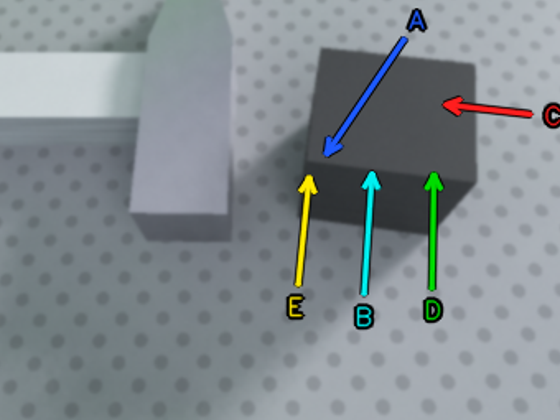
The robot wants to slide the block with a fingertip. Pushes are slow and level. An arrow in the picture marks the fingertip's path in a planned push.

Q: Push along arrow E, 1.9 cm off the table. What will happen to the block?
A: It slides, and turns clockwise by about 20° (seen from above).
